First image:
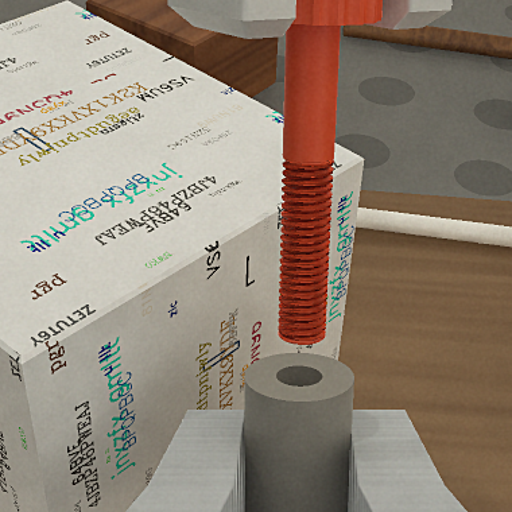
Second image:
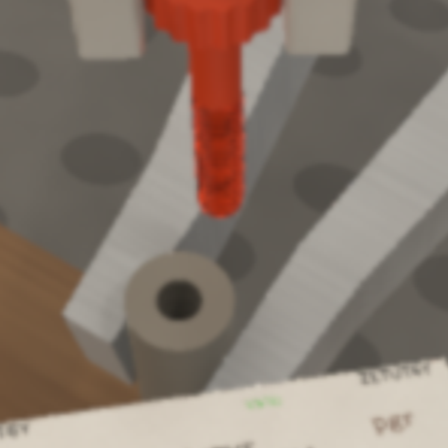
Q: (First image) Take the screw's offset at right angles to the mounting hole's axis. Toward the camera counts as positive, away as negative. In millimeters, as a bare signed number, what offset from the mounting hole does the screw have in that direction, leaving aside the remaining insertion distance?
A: 10.5
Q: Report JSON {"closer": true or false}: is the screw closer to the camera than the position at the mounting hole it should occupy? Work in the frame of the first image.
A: {"closer": true}
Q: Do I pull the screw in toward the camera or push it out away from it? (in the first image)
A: Push it out away from the camera, 10.5 mm.
